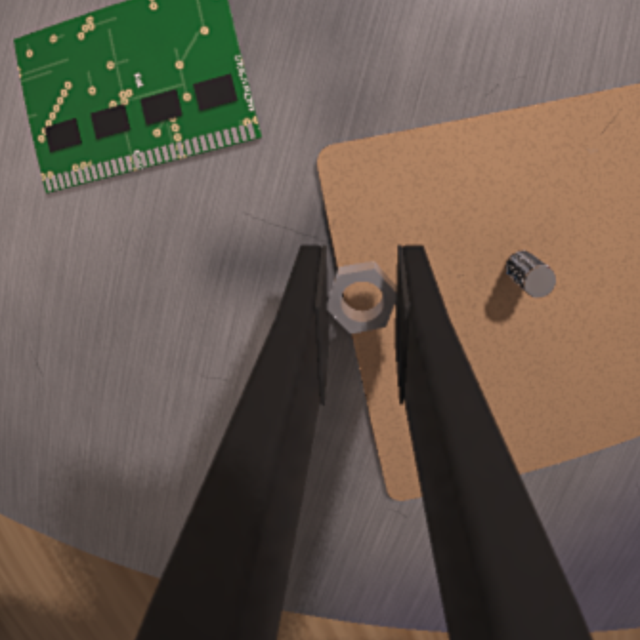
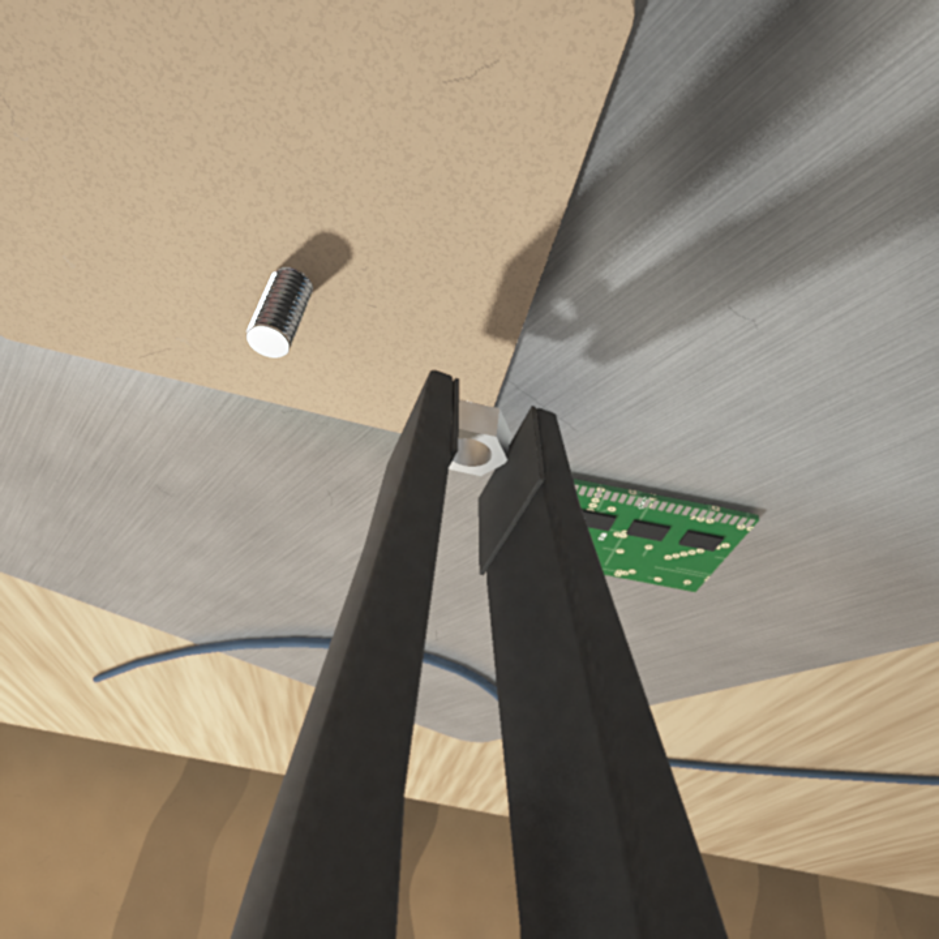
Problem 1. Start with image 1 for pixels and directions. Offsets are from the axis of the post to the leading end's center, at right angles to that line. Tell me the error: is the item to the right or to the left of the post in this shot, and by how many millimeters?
To the left, 39.5 millimeters
